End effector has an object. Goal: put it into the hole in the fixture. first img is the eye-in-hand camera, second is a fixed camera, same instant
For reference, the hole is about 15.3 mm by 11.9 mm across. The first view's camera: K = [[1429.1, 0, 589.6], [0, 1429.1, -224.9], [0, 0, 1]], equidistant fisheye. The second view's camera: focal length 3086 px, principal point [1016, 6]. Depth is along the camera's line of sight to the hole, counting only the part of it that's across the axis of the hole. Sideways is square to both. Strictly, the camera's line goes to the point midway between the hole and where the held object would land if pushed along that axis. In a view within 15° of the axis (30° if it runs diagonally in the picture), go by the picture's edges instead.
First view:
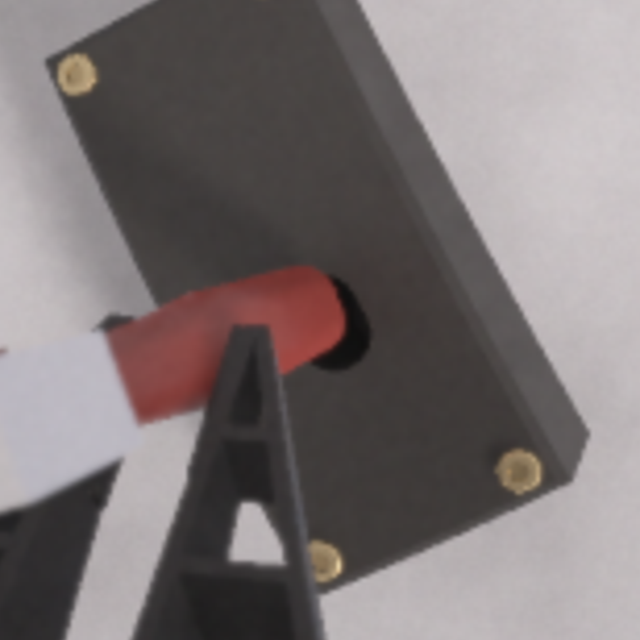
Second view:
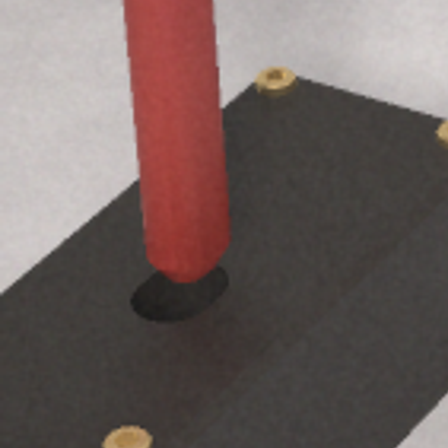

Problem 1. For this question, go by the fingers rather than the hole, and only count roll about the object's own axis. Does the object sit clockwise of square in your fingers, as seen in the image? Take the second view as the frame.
No
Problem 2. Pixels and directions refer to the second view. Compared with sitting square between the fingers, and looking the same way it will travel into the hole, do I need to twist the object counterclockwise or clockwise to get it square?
clockwise
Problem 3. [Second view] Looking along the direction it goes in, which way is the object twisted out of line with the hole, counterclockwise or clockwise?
It's twisted 6.7° clockwise out of line.
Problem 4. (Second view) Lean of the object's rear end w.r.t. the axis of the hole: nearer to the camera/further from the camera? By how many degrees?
nearer, 1.7°
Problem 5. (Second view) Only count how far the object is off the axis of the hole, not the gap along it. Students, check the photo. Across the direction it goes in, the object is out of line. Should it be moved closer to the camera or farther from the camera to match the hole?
Closer
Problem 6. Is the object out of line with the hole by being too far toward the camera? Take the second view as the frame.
No
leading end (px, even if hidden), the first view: [313, 306]
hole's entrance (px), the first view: [326, 322]
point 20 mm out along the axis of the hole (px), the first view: [289, 340]
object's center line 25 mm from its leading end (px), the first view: [271, 323]
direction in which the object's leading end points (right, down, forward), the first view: [0.03, 0.27, 0.96]
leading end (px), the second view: [190, 267]
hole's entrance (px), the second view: [180, 290]
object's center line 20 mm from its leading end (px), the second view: [181, 155]
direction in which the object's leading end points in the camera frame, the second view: [-0.08, 0.84, 0.54]
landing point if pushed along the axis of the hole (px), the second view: [192, 279]
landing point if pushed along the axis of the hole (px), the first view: [317, 305]
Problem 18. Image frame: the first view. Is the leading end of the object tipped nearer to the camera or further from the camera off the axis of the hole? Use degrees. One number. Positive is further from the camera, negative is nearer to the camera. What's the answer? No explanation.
2.7
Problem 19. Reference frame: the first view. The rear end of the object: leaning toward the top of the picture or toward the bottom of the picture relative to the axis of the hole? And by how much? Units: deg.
up, 0.2°
